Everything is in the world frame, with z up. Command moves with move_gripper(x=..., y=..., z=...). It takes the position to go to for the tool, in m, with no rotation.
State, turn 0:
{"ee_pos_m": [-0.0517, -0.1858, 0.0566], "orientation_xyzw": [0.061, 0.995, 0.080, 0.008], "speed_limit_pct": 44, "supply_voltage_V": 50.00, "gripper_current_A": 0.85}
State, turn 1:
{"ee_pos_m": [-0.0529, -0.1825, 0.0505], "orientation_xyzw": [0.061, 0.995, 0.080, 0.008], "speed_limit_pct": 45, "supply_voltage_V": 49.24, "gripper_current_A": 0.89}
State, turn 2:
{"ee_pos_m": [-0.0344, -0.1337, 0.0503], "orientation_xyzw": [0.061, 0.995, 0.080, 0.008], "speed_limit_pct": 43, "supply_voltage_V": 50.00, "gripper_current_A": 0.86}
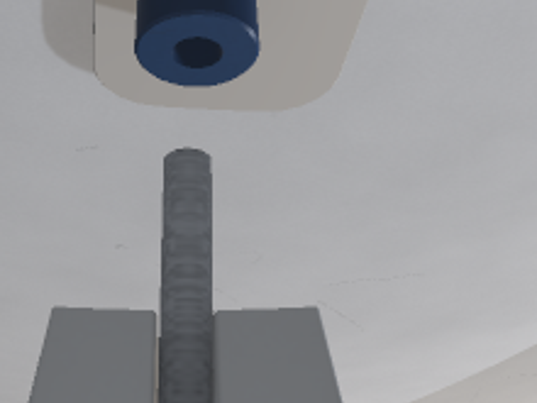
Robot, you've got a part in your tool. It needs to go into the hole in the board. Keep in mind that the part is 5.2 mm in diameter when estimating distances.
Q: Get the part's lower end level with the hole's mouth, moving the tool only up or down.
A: move_gripper(x=-0.0344, y=-0.1337, z=0.0355)
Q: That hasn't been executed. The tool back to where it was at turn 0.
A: move_gripper(x=-0.0517, y=-0.1858, z=0.0566)
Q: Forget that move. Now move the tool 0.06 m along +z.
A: move_gripper(x=-0.0344, y=-0.1337, z=0.1103)
